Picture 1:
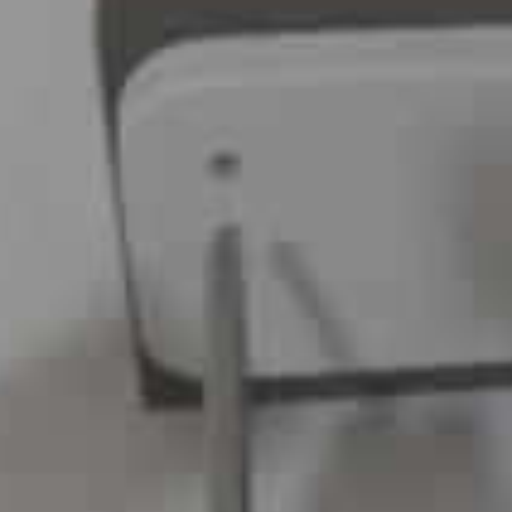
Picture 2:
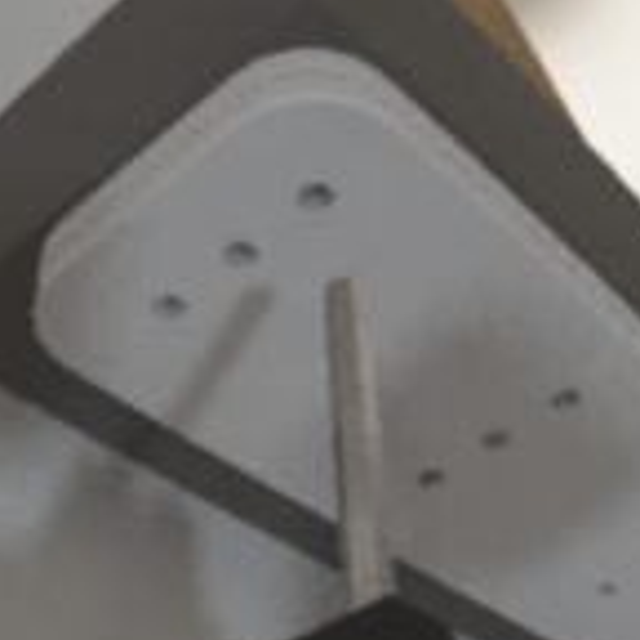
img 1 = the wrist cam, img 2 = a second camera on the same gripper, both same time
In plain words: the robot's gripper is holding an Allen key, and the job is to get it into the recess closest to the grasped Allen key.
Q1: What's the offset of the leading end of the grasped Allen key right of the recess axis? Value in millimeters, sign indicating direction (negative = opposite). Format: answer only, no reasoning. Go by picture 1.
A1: -1

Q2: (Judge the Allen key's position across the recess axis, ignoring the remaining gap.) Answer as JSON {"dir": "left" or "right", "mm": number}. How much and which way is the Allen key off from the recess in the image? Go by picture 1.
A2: {"dir": "left", "mm": 1}

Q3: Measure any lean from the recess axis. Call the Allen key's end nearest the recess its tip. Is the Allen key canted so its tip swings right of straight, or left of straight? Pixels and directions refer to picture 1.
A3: Right

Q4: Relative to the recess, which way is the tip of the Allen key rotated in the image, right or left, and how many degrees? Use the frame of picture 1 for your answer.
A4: Right, 2.0 degrees

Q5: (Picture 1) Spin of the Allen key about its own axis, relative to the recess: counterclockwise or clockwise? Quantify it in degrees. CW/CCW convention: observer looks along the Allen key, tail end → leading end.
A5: Unclear from this view: probably between 24.0 degrees clockwise and 8.0 degrees counterclockwise. I'd look again from closer, or from another side.

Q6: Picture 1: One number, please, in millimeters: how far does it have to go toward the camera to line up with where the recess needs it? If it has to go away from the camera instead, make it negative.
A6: -3 mm

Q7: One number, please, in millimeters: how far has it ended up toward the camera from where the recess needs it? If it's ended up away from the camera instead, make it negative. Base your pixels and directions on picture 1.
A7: +3 mm
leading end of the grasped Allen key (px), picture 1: [223, 250]
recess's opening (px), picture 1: [227, 167]
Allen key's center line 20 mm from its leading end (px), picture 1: [226, 393]
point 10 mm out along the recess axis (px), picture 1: [232, 224]
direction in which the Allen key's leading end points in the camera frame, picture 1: [-0.02, -0.75, 0.66]
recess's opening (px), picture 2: [315, 198]
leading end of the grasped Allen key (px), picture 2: [343, 289]
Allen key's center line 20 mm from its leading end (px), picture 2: [357, 448]
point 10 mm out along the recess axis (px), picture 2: [322, 261]
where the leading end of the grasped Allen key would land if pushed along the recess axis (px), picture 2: [329, 176]
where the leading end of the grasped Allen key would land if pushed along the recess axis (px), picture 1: [216, 147]

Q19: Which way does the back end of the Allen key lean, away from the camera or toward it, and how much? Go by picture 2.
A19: Toward the camera, 1.6 degrees.
